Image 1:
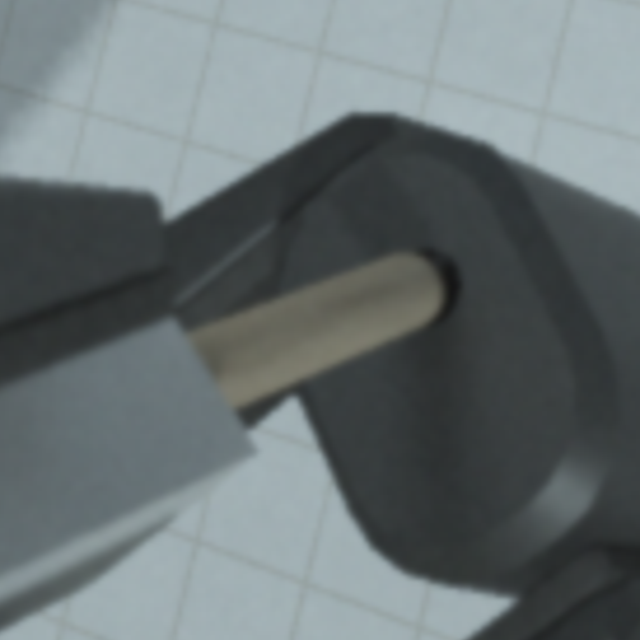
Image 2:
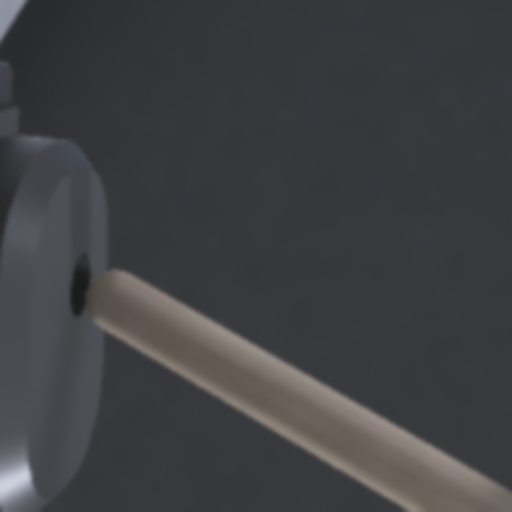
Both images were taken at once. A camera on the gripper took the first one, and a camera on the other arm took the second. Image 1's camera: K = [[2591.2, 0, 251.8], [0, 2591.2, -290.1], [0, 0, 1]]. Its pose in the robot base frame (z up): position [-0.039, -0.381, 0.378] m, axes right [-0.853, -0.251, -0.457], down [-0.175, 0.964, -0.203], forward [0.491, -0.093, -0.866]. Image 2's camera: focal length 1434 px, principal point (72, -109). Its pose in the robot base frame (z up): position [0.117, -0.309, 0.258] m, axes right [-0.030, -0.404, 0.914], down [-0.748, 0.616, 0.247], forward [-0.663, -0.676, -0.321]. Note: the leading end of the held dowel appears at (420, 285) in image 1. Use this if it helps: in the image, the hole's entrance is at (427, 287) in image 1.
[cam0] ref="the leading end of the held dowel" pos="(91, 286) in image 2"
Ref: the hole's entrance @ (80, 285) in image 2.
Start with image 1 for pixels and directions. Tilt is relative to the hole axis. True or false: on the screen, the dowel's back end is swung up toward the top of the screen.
False
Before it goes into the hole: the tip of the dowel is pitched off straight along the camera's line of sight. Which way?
Away from the lens
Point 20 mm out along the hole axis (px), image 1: (238, 221)
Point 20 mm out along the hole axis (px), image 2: (346, 321)
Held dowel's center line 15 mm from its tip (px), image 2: (267, 389)
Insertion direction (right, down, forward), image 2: [-0.94, -0.03, 0.35]
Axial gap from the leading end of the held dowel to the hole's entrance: 0.9 mm
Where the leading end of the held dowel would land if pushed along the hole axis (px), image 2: (80, 285)
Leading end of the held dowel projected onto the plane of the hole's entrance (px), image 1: (427, 287)
